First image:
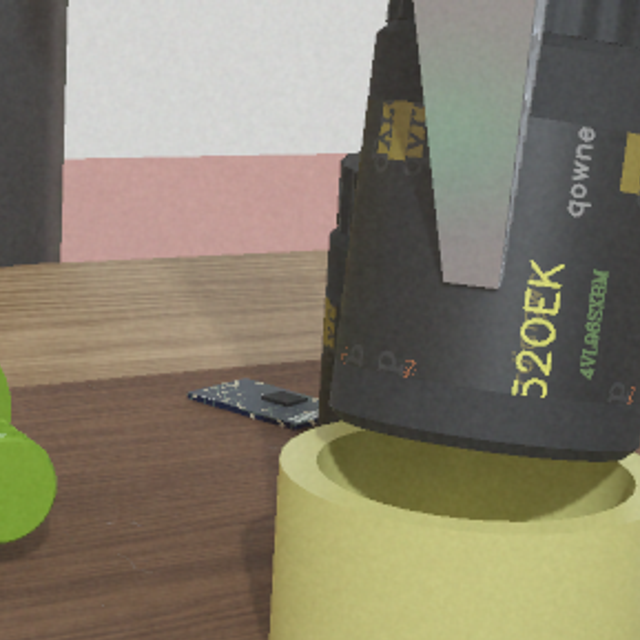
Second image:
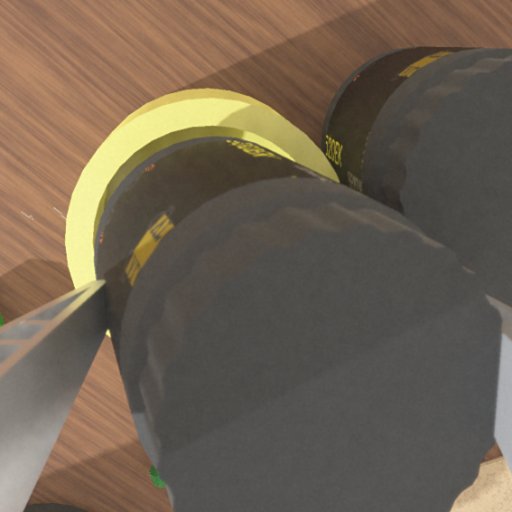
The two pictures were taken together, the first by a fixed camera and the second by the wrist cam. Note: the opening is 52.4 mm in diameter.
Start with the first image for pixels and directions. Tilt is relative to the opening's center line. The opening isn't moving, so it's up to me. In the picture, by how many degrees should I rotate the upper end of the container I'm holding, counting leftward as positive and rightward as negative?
2.8°
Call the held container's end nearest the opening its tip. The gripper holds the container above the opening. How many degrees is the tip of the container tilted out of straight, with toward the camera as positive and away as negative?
+10.7°
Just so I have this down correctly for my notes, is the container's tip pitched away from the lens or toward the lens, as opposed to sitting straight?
Toward
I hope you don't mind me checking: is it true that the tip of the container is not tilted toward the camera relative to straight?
No
